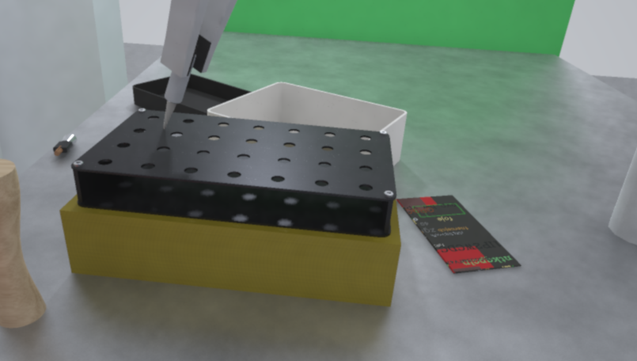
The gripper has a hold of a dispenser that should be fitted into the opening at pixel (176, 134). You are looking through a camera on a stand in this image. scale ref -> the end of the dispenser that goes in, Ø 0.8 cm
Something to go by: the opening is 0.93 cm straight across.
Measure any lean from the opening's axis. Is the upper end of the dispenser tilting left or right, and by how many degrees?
Right, 17 degrees
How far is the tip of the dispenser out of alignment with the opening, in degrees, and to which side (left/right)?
17 degrees, left
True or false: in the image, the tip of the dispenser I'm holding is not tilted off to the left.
False
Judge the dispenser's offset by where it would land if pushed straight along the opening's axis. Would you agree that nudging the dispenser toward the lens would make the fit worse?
No
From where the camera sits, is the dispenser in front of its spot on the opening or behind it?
behind
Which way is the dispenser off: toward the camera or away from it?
Away from the camera, 12 mm.
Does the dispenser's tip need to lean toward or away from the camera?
It needs to lean toward the camera.
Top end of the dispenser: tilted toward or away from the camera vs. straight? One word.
toward
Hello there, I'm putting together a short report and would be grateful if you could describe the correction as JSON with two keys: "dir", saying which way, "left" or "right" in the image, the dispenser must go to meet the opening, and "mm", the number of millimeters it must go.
{"dir": "right", "mm": 9}
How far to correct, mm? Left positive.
-9 mm
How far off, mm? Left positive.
9 mm
